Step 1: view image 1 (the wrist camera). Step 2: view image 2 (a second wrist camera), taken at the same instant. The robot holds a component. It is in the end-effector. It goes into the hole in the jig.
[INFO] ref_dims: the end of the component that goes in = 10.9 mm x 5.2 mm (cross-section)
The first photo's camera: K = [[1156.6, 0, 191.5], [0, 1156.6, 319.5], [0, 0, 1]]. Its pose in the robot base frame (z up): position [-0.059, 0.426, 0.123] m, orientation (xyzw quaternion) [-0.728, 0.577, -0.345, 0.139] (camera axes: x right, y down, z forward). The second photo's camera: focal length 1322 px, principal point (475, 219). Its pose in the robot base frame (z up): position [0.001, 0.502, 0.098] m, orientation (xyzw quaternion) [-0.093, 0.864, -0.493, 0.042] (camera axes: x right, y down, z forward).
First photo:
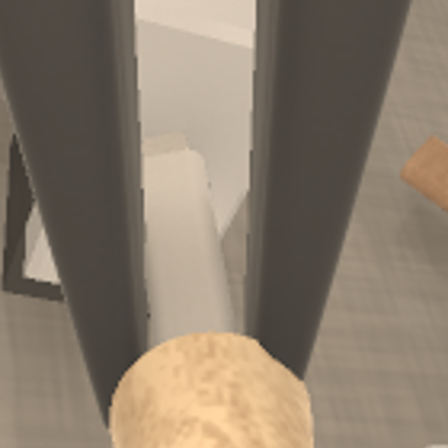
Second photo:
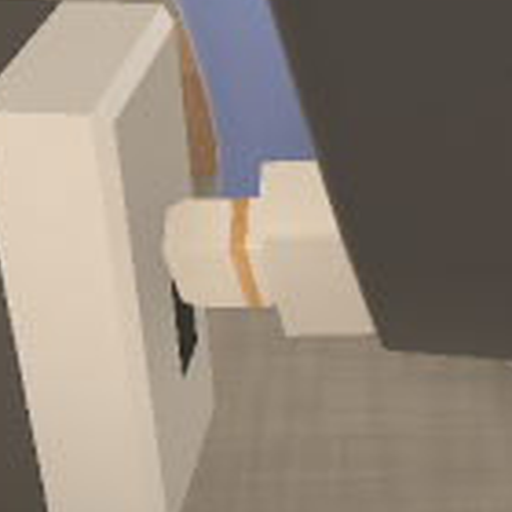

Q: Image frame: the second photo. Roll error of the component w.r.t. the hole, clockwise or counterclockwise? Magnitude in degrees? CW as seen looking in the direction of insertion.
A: 27° counterclockwise
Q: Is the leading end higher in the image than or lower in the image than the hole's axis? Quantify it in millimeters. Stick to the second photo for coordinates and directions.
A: 5.1 mm higher
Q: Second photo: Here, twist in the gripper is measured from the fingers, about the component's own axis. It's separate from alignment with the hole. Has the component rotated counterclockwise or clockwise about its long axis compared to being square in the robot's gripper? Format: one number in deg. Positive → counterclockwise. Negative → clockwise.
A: +7
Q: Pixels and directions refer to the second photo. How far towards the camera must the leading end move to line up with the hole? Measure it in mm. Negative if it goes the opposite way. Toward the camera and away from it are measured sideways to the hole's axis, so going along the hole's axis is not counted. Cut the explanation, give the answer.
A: -7.3
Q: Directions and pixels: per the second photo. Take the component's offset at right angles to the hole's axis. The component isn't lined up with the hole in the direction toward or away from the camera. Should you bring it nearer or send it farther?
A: Farther
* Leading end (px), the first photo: (168, 163)
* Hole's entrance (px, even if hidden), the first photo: (171, 211)
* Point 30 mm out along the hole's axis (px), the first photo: (183, 408)
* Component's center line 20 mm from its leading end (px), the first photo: (189, 288)
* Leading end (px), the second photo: (174, 255)
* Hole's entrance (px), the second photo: (184, 310)
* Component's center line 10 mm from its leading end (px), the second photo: (284, 253)
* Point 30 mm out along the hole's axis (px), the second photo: (493, 322)
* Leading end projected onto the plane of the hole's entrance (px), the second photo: (167, 255)
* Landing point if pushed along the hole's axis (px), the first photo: (168, 159)
